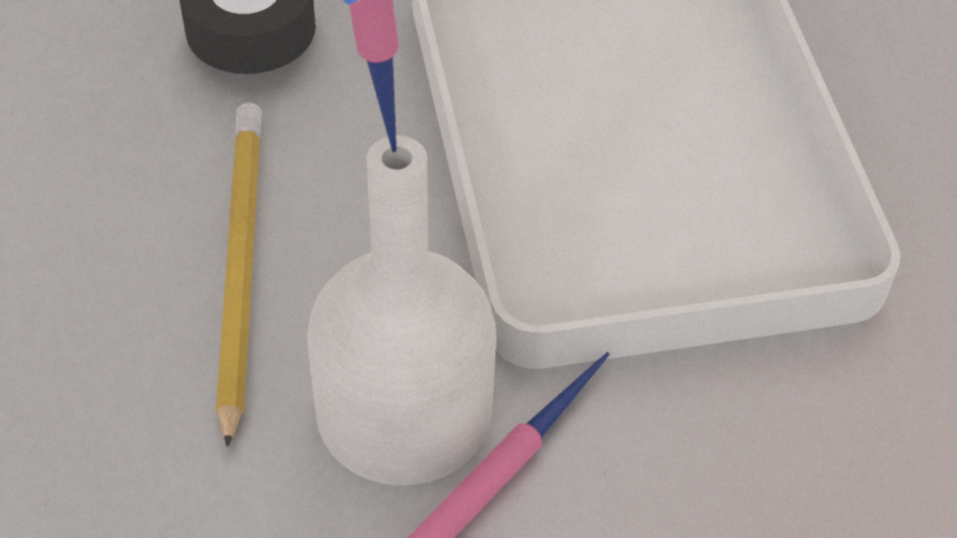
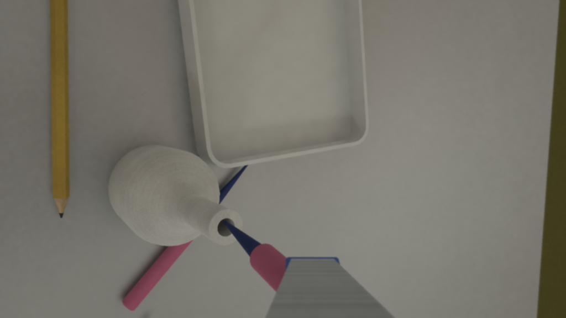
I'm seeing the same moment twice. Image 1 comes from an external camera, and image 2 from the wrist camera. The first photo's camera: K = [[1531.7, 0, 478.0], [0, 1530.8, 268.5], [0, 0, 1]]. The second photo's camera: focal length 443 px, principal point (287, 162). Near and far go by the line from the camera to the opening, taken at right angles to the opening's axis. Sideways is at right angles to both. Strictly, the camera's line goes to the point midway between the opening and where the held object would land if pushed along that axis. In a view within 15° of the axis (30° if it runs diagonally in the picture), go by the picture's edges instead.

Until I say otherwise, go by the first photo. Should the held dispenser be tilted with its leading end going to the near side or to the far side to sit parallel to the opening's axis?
Near side
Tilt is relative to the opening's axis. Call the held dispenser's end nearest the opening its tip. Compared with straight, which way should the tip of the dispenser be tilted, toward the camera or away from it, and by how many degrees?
Toward the camera, 5°
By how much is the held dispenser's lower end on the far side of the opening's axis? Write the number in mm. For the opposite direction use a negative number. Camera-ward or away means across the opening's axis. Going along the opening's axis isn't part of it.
2.1
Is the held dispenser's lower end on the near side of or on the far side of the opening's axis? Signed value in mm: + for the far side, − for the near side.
2.1
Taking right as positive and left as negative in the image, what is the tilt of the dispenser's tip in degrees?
4°
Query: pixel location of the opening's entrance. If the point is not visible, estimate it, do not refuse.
(396, 158)
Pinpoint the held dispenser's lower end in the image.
(394, 150)
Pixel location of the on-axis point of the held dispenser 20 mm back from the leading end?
(385, 95)
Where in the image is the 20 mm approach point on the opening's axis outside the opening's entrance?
(395, 96)
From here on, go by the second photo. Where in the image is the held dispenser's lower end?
(225, 222)
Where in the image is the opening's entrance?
(226, 227)
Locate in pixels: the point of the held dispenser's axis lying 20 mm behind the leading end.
(244, 239)
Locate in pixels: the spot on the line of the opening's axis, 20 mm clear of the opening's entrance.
(249, 240)
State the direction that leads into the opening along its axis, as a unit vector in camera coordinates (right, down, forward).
[-0.51, -0.09, 0.85]
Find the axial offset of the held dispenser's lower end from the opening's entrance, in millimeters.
0.2
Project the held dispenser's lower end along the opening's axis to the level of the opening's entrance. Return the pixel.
(224, 222)
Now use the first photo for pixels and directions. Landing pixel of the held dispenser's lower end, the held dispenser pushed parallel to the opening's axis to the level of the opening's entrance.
(394, 151)
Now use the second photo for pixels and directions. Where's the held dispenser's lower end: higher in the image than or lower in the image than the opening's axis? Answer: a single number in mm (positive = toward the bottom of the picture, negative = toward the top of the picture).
-1.5
